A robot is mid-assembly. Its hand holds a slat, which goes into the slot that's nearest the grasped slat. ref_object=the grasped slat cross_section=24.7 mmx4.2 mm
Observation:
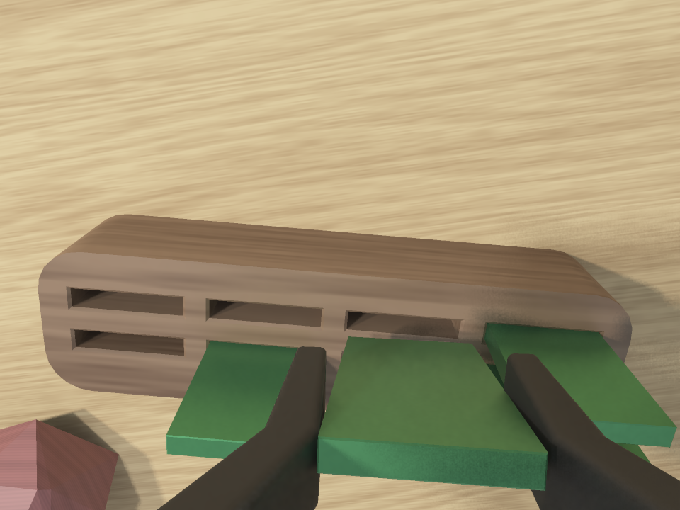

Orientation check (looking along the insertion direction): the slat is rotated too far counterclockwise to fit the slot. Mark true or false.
True
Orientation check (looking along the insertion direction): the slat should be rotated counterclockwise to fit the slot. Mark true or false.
False
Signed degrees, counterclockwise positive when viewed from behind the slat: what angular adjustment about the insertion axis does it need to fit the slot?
-3
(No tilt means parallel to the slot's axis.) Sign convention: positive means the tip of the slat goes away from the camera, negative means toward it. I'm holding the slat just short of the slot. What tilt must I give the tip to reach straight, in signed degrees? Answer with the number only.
-17
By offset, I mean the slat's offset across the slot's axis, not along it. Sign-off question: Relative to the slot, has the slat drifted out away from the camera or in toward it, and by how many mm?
In toward the camera, 1.0 mm
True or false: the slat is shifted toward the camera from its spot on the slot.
True
